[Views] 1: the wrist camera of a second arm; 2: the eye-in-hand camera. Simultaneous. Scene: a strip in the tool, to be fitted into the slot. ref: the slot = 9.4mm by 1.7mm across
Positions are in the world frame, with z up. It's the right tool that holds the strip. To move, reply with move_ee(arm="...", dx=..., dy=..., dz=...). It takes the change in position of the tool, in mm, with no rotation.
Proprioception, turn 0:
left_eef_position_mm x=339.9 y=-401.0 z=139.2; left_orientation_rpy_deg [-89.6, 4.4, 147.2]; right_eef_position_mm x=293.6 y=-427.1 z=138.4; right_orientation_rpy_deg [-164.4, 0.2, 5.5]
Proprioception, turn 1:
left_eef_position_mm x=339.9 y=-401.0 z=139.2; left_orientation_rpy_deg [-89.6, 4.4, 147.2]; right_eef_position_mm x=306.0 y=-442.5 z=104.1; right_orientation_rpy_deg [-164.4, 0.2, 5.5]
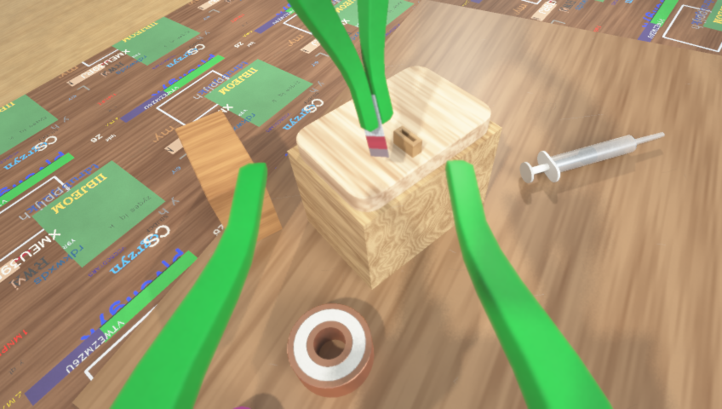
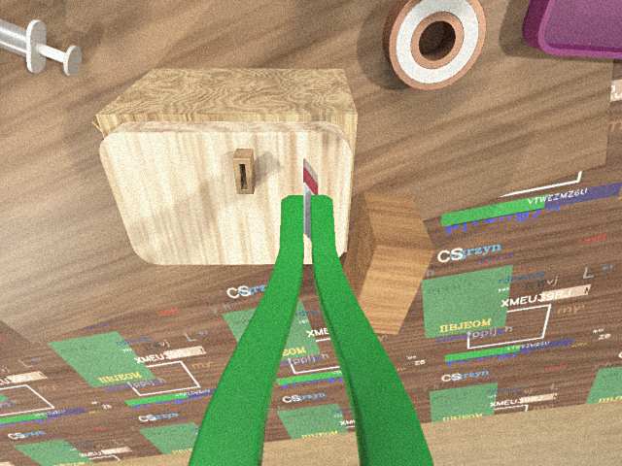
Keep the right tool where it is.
move_ee(arm="right", dx=0.0, dy=0.0, dz=0.0)
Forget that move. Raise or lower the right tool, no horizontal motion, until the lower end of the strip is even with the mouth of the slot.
move_ee(arm="right", dx=0.0, dy=0.0, dz=-7.9)
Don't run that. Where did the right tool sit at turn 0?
x=293.6 y=-427.1 z=138.4
